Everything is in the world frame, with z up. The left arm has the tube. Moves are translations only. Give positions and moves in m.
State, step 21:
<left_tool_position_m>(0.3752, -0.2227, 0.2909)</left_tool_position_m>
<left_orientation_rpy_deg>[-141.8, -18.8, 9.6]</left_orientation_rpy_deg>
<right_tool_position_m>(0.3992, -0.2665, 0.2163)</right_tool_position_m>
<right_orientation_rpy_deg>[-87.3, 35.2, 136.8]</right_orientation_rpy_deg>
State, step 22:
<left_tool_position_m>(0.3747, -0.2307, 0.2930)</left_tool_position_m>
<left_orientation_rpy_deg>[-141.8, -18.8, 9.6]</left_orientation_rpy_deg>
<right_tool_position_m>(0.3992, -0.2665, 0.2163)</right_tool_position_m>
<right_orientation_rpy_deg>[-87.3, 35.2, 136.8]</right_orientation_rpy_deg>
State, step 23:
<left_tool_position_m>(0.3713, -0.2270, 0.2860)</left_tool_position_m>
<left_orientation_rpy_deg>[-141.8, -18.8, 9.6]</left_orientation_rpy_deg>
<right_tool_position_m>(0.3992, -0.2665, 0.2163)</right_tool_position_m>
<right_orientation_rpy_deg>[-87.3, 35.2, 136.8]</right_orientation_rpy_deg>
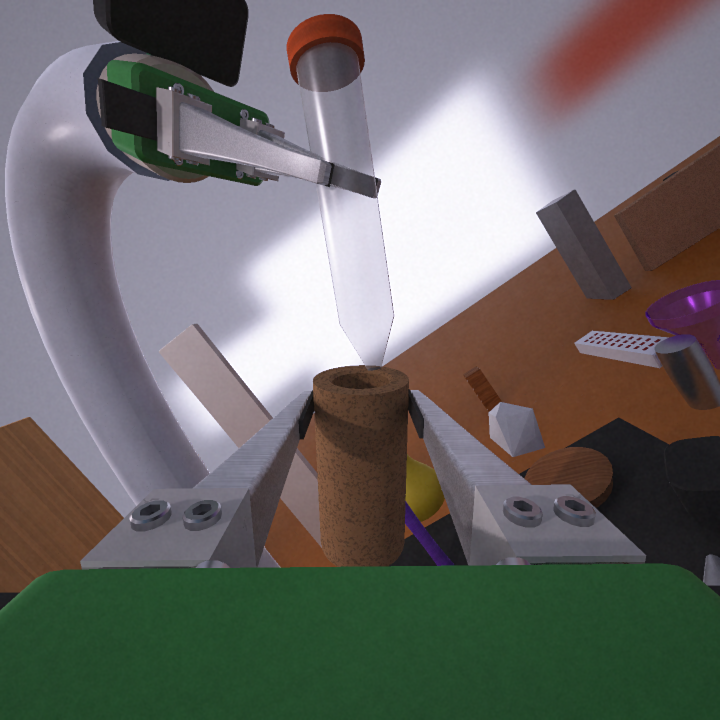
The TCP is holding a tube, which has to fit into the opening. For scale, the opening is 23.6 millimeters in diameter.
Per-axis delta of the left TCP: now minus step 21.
(-0.0039, -0.0043, -0.0049)

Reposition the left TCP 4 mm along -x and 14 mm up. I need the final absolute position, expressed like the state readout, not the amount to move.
(0.3673, -0.2270, 0.3000)
